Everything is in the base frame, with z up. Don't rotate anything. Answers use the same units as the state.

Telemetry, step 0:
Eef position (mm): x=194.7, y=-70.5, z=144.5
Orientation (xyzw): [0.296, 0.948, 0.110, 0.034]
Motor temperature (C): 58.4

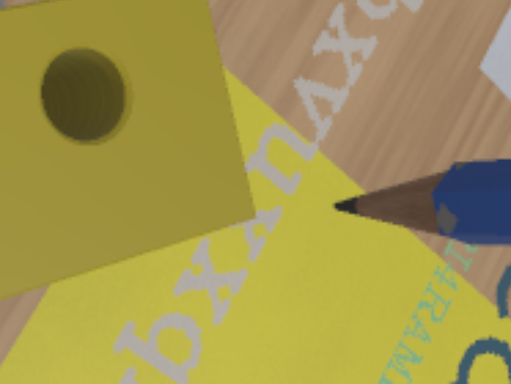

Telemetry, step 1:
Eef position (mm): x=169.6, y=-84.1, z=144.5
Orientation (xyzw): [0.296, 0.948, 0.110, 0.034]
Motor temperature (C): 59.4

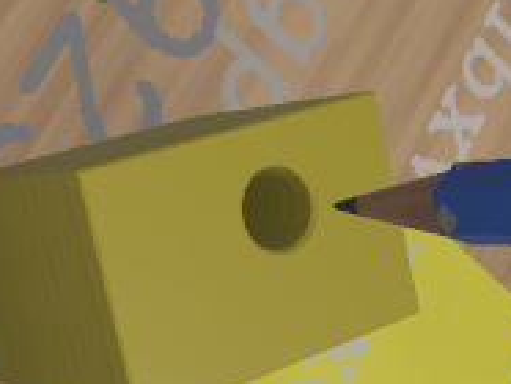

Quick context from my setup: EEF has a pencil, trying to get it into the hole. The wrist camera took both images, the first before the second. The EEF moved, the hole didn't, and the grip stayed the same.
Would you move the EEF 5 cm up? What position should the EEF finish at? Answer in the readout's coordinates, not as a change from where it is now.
x=169.6, y=-84.1, z=194.5

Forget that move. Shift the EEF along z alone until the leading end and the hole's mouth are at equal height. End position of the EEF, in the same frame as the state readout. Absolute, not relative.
x=169.6, y=-84.1, z=133.4
